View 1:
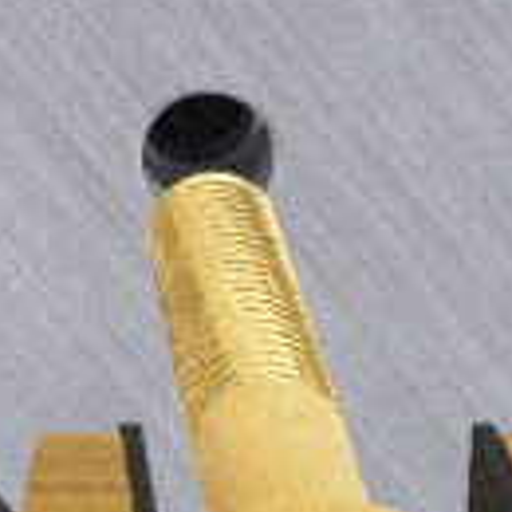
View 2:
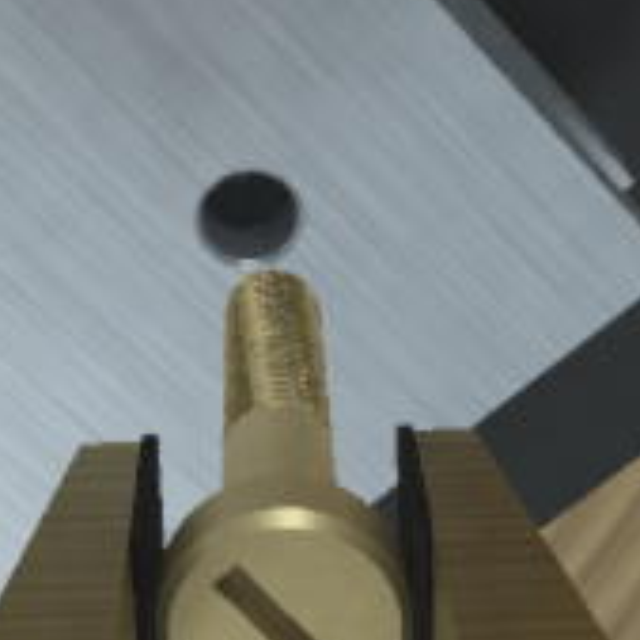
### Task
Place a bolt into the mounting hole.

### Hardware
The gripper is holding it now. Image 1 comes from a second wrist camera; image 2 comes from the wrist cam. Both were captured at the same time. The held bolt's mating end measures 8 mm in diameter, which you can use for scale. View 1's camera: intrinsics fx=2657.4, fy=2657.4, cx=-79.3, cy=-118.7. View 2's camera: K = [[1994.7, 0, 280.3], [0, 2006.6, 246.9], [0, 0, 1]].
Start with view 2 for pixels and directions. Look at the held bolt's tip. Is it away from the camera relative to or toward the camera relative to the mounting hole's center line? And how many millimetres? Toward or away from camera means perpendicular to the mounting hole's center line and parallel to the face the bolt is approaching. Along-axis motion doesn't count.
toward, 0.5 mm
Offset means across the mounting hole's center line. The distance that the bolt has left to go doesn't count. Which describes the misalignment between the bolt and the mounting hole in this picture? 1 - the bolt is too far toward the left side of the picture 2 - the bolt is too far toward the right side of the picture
2
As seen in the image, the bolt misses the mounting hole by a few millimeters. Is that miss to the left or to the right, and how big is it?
To the right, 0.8 mm
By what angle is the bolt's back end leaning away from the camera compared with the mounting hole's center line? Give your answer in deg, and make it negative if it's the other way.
-9
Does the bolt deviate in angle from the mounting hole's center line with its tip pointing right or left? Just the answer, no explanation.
right
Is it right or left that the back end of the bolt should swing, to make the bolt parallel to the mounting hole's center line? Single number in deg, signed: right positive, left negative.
2
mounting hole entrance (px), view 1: (208,159)
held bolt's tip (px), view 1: (211,230)
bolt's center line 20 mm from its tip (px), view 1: (251,378)
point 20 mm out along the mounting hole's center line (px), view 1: (227,230)
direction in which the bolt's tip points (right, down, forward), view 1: [0.00, -0.27, 0.96]
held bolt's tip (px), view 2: (272,311)
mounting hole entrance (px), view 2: (249,219)
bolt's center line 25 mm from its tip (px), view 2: (277,437)
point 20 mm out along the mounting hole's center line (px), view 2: (264,331)
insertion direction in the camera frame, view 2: [-0.07, -0.47, 0.88]
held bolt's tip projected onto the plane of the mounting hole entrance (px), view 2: (258,213)
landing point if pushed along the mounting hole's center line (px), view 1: (196,167)
